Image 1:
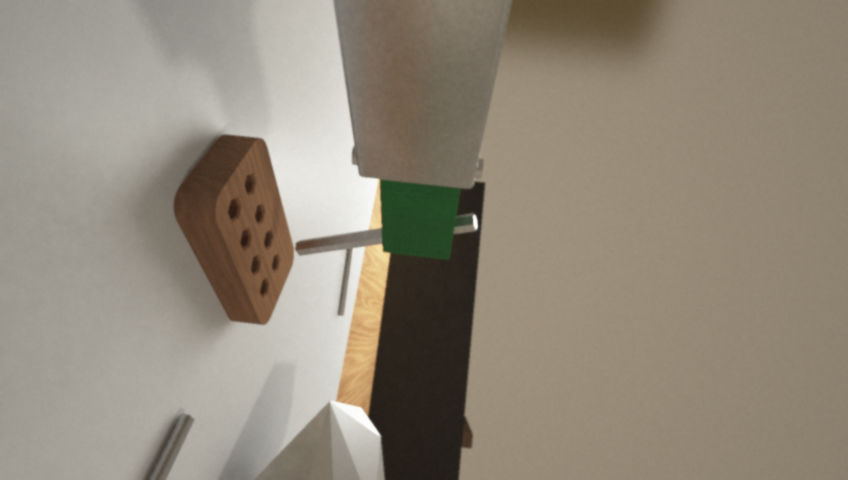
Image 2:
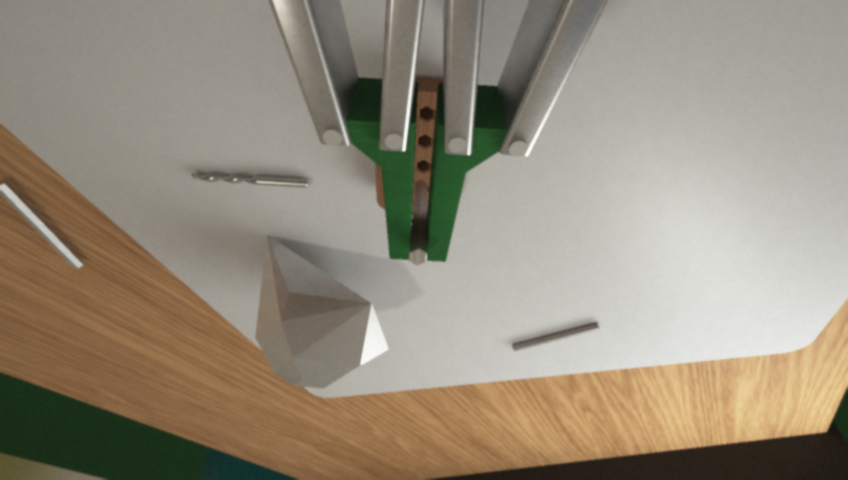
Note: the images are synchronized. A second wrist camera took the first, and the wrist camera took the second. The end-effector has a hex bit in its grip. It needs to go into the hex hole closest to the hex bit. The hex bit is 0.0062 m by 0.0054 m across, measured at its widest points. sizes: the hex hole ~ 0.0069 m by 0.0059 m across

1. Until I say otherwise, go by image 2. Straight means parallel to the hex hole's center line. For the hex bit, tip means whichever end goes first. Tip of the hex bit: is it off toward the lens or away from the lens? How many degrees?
Away from the lens, 20.7°
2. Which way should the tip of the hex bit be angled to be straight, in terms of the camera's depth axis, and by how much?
Toward the camera, 20.7°
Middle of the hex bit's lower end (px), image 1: (298, 248)
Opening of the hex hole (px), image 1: (268, 240)
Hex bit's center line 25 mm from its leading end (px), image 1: (357, 239)
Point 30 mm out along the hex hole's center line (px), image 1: (346, 248)
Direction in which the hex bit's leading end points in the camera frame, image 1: [-0.95, 0.13, 0.29]
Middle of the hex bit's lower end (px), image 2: (420, 185)
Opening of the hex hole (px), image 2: (423, 166)
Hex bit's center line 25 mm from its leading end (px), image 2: (420, 205)
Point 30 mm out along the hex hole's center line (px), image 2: (421, 209)
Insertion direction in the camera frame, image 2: [0.02, -0.73, 0.68]
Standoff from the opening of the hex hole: 12 mm
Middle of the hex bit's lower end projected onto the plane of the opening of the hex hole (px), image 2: (421, 169)
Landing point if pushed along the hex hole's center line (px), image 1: (269, 244)
